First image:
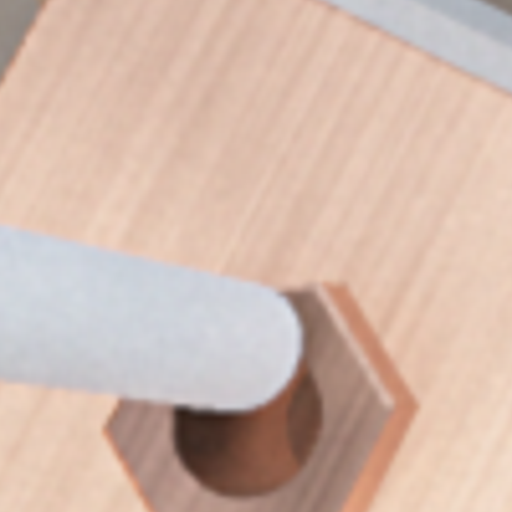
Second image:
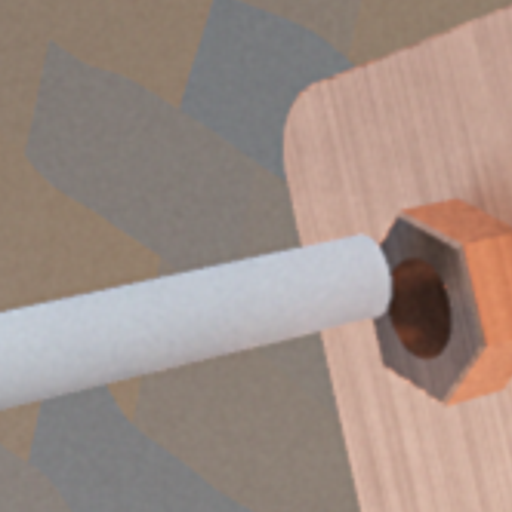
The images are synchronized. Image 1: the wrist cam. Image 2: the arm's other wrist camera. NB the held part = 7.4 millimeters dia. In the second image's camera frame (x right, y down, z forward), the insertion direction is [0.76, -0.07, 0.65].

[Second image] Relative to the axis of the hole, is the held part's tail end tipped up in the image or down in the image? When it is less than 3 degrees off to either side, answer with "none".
none
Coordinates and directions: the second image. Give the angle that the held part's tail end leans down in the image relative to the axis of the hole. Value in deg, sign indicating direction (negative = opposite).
0
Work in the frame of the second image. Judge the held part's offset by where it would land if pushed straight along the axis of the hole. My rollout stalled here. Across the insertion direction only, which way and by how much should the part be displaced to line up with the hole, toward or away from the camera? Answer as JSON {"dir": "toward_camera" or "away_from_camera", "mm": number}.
{"dir": "toward_camera", "mm": 2}
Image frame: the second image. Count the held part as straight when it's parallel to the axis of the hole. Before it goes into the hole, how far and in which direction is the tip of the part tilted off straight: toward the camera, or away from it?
5° toward the camera
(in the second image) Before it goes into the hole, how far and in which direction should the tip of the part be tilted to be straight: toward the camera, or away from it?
5° away from the camera
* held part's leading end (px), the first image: (239, 346)
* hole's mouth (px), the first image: (246, 418)
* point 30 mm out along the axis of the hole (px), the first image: (92, 417)
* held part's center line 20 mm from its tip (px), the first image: (113, 323)
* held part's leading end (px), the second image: (367, 275)
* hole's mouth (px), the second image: (419, 308)
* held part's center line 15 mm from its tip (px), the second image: (218, 310)
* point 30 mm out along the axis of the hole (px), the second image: (125, 381)
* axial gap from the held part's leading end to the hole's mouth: 4 mm
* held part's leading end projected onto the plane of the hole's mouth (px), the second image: (399, 268)
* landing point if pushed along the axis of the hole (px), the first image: (255, 347)
